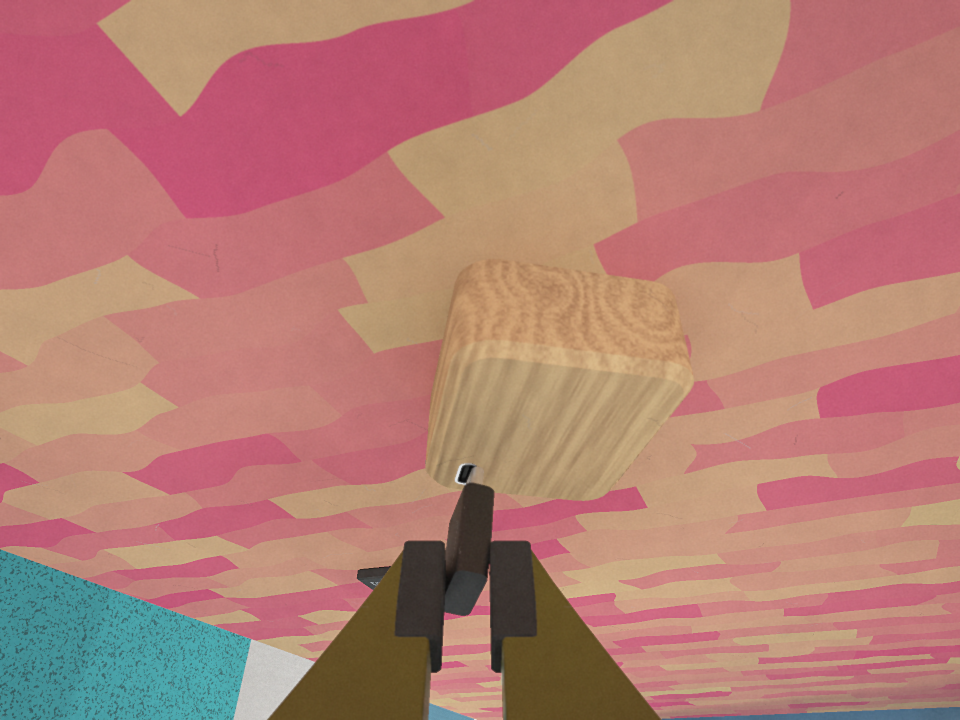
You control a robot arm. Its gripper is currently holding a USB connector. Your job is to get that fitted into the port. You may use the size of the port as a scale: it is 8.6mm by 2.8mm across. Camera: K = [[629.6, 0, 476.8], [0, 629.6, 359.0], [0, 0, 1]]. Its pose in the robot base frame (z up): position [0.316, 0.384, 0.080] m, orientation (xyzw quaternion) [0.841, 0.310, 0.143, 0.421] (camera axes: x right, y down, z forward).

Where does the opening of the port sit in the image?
(466, 473)
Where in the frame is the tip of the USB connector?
(474, 478)
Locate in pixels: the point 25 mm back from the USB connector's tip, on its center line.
(463, 588)
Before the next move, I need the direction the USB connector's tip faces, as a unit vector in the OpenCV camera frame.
[0.07, -0.62, 0.78]
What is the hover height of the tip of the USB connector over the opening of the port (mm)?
1.0 mm
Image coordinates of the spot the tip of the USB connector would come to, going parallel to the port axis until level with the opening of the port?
(474, 474)
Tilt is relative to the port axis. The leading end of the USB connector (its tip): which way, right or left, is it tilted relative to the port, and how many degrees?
Right, 3°
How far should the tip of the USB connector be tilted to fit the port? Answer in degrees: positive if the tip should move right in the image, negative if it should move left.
-3°
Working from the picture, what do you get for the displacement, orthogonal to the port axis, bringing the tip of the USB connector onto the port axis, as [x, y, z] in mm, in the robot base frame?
[-1.4, -0.9, 0.0]
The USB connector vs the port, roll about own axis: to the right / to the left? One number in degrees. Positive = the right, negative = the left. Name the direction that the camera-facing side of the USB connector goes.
5
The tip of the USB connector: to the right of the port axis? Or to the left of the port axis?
right
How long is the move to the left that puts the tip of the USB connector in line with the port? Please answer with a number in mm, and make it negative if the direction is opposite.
1.7
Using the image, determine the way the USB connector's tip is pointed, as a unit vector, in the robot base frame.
[0.20, -0.16, -0.97]
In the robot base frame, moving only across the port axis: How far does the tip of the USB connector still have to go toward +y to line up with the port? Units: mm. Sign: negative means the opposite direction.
-0.9
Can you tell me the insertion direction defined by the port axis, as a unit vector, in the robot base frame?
[0.00, 0.00, -1.00]
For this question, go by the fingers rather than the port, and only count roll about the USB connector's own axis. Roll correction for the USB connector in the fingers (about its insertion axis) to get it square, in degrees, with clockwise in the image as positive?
-15°
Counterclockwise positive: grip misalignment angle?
-15°
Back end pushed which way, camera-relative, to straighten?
Away from the camera.
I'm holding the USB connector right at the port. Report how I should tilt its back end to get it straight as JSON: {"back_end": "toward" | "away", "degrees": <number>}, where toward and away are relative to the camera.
{"back_end": "away", "degrees": 14}
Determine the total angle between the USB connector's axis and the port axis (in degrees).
15°
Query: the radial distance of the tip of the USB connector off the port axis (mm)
1.7 mm
